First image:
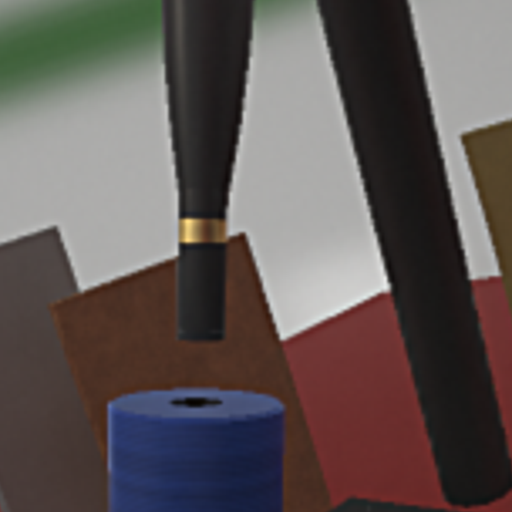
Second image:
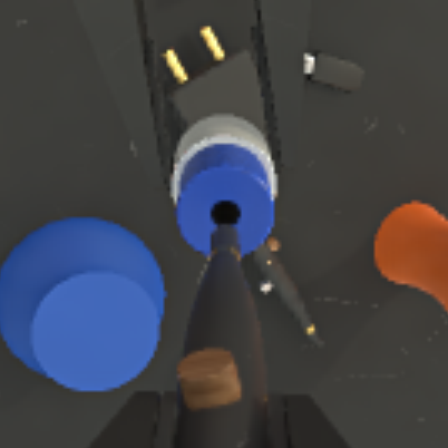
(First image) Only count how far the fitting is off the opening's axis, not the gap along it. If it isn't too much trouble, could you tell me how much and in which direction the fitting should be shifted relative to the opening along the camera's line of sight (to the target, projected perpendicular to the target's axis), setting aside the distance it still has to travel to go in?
2.1 mm toward the camera

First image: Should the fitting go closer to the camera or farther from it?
Closer
